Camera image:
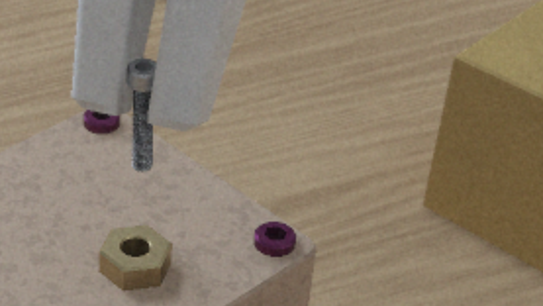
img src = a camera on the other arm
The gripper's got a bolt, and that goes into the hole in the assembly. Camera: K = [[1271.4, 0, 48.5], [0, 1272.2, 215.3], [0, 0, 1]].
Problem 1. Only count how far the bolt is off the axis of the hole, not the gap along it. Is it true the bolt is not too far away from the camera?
No

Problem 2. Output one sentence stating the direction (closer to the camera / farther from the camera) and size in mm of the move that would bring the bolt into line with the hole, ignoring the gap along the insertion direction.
Move it 2.4 mm closer to the camera.

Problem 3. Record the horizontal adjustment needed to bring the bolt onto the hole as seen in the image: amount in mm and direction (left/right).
0.7 mm left
